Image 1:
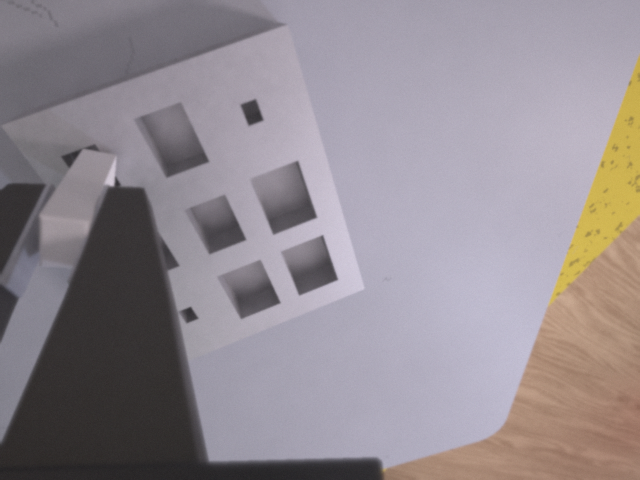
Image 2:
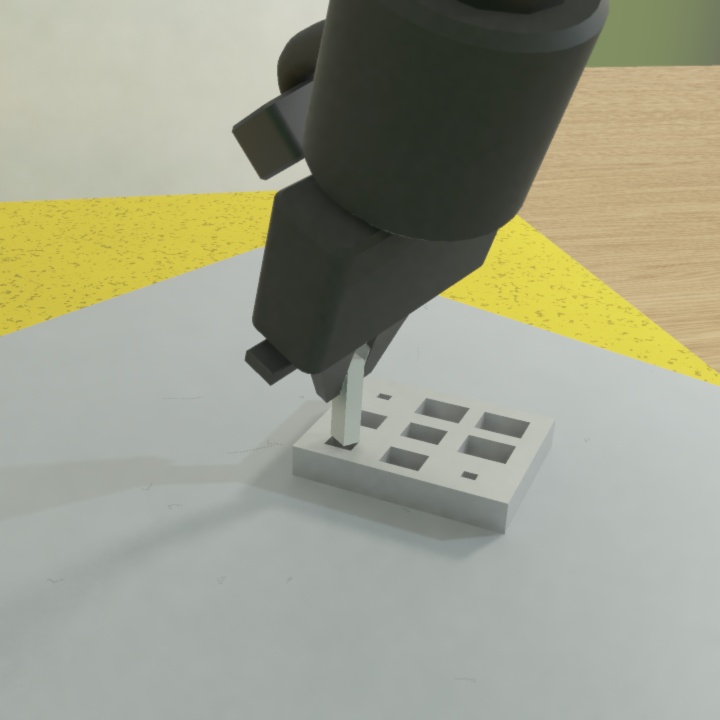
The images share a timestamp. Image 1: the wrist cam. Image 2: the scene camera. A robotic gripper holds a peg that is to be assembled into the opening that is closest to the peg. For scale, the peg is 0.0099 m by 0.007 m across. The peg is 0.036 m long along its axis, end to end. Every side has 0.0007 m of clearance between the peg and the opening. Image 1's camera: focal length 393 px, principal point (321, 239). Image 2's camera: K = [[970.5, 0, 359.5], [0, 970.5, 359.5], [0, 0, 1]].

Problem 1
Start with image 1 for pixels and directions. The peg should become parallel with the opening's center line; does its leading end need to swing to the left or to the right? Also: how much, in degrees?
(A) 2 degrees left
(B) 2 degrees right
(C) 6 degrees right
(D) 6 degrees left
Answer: B

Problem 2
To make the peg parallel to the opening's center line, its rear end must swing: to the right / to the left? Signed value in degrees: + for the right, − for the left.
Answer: -2

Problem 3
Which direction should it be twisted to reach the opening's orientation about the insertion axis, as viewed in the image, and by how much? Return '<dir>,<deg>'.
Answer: counterclockwise,34

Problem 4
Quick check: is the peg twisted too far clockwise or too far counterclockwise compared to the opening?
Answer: clockwise

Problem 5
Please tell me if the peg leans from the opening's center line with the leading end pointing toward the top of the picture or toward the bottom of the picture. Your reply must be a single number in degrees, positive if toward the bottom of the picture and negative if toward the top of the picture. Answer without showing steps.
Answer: 0

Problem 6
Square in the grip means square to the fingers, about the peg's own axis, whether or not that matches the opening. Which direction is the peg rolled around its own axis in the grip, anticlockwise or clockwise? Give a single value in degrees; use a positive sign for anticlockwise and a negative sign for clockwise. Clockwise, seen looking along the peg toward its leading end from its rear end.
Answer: -14

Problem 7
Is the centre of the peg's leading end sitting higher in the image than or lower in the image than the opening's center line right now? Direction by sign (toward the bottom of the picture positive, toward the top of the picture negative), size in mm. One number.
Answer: 0

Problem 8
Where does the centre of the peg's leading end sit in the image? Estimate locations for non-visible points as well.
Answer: (99, 170)

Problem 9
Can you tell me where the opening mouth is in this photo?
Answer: (92, 171)

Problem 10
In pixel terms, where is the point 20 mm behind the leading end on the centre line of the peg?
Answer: (82, 205)

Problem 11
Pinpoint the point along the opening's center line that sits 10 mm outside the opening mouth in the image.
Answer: (82, 187)

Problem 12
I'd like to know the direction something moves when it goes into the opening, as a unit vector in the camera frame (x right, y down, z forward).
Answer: [-0.26, -0.50, 0.83]

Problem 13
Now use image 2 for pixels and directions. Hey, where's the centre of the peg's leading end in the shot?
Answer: (344, 439)

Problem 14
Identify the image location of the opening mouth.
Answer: (342, 442)

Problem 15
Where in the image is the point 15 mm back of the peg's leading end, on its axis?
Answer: (346, 404)

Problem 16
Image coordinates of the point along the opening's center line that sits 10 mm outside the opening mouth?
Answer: (342, 419)

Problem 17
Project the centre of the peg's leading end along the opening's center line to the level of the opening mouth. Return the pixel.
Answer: (344, 440)

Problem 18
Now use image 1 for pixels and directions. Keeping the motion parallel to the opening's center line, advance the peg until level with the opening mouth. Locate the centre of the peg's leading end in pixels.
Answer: (99, 169)
